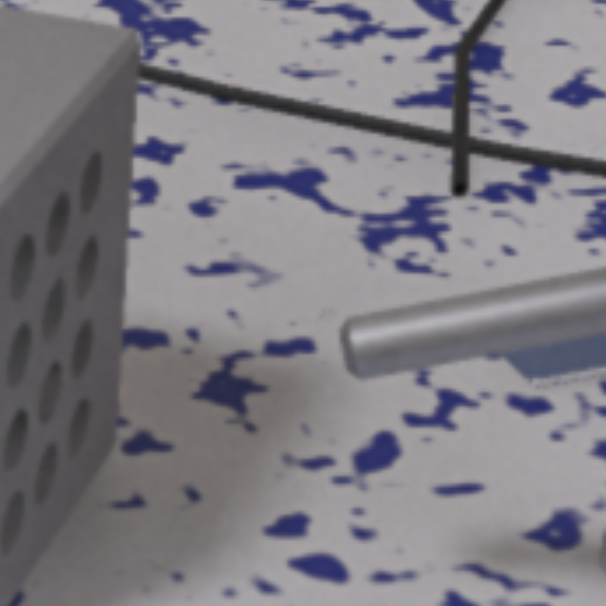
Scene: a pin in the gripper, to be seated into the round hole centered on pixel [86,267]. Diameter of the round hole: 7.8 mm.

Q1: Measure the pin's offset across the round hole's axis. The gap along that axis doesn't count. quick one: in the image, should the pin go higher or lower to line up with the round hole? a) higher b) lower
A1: a
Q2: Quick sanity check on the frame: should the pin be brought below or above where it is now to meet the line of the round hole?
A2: Above
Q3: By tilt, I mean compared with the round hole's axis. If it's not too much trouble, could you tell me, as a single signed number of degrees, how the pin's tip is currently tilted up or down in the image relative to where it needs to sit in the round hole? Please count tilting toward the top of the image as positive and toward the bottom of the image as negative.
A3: -23°
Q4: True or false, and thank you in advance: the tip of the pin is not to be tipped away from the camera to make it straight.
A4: False
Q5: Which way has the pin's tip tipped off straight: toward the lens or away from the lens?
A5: Toward the lens, by 8°.
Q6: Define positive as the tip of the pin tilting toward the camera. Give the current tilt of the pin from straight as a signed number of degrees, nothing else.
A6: 8
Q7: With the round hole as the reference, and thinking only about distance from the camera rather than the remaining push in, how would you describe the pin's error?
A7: Closer to the camera than the target
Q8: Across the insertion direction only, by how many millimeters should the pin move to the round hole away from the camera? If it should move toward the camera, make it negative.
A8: +3.5 mm
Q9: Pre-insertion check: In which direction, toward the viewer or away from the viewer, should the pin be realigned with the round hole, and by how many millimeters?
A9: Away from the viewer, 3.5 mm
